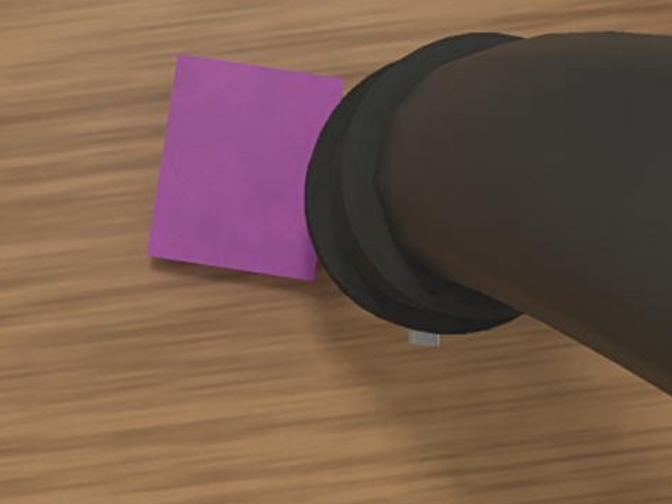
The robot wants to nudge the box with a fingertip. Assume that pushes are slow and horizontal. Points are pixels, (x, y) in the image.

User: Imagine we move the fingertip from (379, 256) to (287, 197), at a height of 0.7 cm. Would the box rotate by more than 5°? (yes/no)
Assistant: no
